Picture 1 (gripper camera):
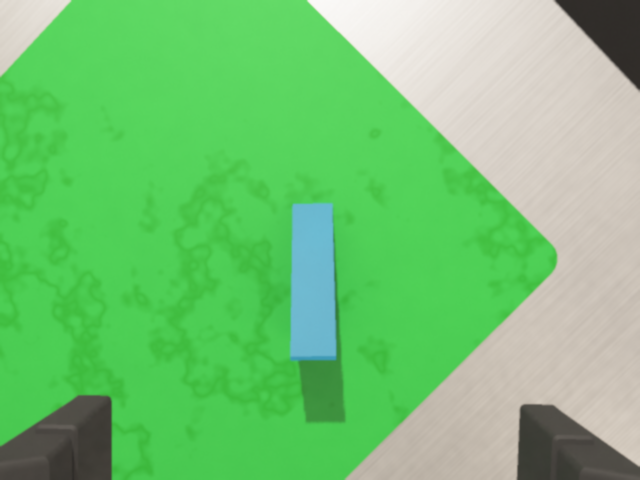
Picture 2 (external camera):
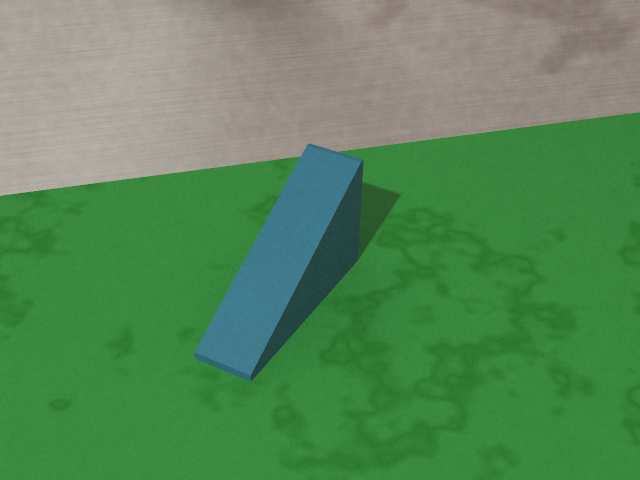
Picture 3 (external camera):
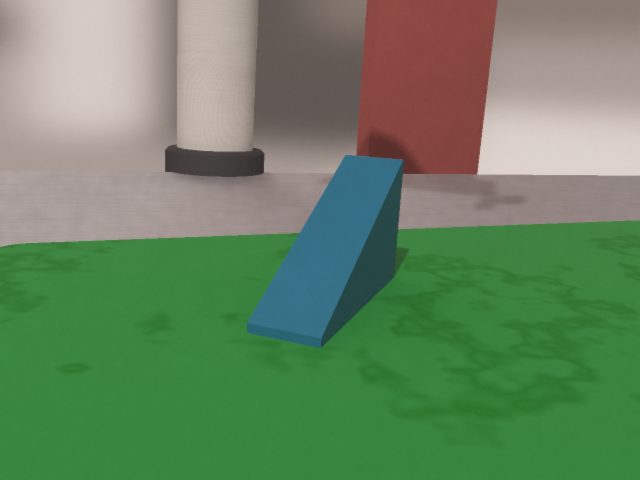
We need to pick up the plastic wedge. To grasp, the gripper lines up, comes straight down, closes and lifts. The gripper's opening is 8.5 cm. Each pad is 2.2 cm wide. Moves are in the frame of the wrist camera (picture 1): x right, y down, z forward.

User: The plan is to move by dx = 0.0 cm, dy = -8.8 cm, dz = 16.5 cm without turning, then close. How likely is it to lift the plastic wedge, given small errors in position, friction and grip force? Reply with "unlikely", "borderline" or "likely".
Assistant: unlikely
